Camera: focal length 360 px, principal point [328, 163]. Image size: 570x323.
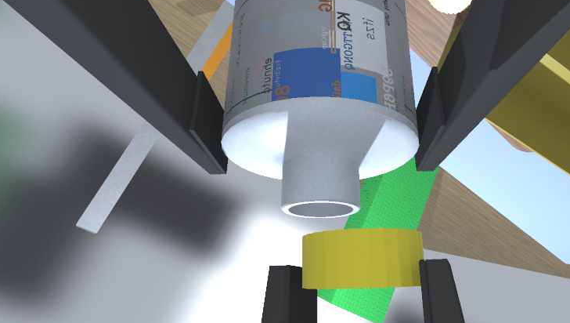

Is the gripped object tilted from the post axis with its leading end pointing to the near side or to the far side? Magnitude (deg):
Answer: 2° to the near side

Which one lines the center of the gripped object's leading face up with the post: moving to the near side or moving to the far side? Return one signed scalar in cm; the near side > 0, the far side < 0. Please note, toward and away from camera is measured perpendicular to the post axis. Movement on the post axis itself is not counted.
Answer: -1.53

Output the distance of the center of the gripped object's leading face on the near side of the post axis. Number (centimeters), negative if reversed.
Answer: +1.53

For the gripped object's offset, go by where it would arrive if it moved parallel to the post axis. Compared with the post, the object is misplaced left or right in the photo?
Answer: Right

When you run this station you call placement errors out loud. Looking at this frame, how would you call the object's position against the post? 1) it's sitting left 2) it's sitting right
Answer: 2
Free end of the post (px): [320, 210]
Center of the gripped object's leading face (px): [361, 235]
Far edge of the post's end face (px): [322, 218]
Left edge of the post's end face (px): [283, 211]
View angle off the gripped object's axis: 84°
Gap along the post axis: 1.14 cm
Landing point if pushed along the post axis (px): [359, 198]
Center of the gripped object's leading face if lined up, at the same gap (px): [321, 243]
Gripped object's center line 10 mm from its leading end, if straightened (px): [362, 270]
